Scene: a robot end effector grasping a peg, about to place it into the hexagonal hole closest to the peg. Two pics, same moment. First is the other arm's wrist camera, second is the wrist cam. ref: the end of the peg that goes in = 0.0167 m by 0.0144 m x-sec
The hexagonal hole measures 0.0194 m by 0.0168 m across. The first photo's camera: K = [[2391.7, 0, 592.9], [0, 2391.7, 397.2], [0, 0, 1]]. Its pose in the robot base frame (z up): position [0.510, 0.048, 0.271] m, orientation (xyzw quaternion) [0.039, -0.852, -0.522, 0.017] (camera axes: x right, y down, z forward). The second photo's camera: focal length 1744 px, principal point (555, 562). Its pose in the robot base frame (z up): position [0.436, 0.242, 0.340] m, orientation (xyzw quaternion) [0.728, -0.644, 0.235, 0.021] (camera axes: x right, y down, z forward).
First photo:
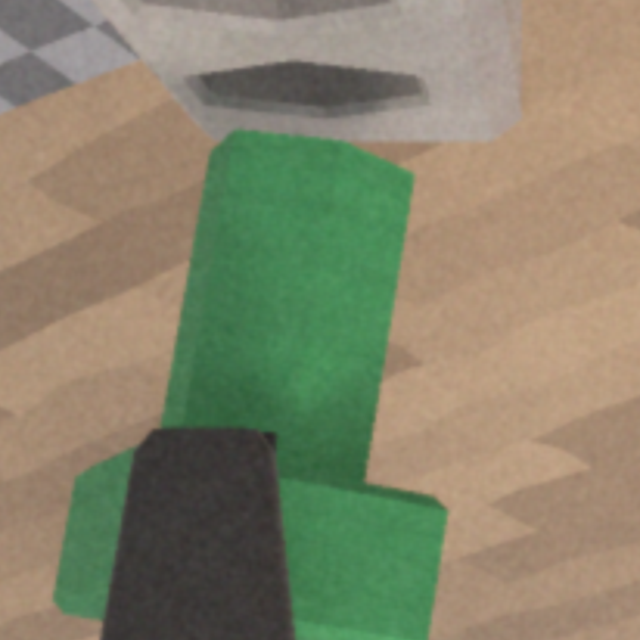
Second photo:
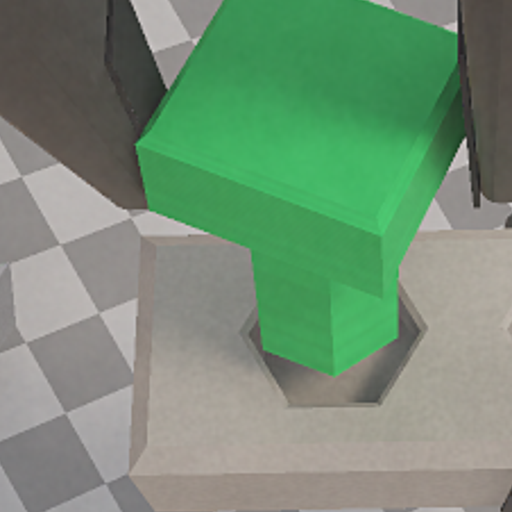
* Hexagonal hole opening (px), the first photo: (310, 91)
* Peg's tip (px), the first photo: (311, 162)
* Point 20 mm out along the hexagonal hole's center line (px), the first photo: (308, 346)
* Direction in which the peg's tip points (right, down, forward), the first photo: [0.14, -0.97, 0.18]
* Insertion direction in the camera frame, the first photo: [0.00, -1.00, 0.09]
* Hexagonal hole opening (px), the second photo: (333, 330)
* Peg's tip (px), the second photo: (326, 310)
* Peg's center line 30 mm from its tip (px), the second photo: (316, 134)
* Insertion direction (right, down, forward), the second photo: [0.00, 0.27, 0.96]
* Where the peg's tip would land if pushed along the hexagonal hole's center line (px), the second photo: (333, 331)
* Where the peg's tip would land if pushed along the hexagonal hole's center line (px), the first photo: (312, 91)
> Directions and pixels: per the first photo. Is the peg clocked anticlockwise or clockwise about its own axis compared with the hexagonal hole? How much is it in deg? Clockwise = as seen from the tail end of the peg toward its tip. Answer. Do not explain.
Clockwise, 22 degrees
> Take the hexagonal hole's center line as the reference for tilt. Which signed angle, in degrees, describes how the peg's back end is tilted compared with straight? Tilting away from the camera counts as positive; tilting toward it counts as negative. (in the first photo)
-4°
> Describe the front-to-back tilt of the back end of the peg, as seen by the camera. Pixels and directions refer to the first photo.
Leaning toward the camera
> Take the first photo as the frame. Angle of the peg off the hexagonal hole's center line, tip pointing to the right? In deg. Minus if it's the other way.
9
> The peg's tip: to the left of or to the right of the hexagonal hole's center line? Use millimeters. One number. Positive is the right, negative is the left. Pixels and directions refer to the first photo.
0
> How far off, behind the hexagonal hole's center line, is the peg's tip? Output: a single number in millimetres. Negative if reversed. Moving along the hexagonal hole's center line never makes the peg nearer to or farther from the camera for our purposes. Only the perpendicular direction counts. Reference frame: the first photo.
0
